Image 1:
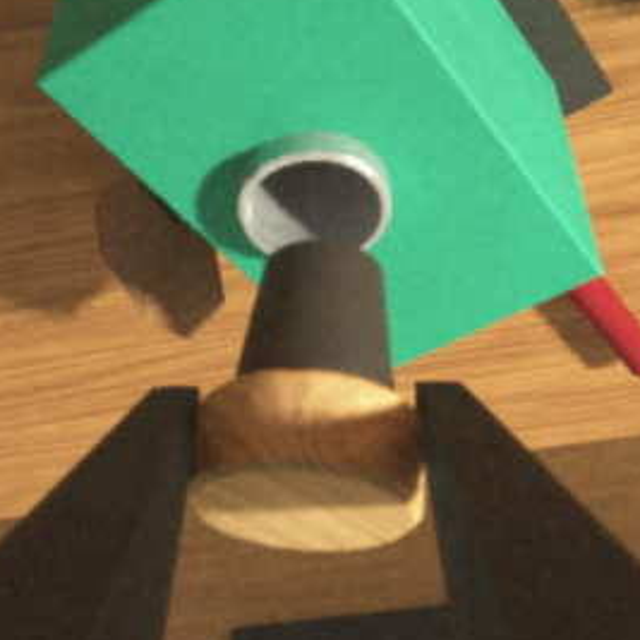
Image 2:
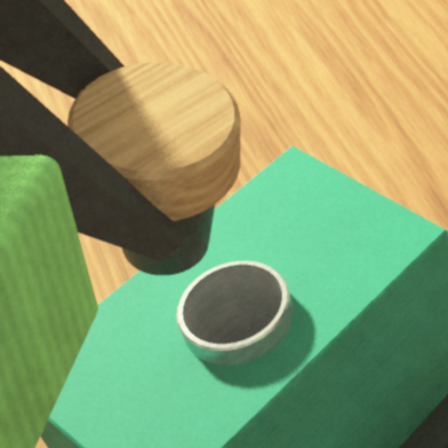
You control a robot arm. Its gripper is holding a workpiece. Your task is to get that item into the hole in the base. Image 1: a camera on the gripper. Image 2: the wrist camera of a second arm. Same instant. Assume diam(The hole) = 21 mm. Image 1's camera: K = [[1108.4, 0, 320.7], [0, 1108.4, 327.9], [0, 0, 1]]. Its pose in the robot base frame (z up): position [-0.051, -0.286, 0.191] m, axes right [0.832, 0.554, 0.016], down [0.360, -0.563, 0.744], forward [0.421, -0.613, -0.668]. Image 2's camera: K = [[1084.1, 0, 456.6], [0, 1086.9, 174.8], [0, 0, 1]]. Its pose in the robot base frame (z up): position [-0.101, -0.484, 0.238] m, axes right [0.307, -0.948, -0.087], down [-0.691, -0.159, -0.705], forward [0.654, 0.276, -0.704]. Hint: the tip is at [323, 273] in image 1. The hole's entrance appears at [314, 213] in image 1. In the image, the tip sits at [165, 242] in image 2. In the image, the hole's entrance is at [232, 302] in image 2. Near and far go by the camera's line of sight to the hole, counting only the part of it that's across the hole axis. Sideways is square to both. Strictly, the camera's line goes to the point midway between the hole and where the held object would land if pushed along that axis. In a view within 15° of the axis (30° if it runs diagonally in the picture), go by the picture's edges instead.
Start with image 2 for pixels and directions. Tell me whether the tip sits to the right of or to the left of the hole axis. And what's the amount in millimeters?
left, 7.7 mm
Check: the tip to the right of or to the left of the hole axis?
left
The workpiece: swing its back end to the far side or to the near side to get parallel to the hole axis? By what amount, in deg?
far side, 7°
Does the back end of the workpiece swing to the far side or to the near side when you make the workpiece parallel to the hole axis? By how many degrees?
far side, 7°
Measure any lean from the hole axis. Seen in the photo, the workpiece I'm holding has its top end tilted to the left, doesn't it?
No
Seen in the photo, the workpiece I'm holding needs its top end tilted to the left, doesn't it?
Yes
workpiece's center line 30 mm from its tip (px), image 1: [306, 479]
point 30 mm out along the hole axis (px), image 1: [317, 361]
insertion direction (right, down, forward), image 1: [-0.02, -0.74, 0.67]
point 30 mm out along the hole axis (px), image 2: [195, 204]
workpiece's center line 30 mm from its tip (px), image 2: [156, 132]
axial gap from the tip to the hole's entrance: 21.2 mm
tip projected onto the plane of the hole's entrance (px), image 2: [193, 309]
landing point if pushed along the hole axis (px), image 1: [321, 172]
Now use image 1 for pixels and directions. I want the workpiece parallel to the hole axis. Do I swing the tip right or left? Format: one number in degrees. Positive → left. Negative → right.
+5
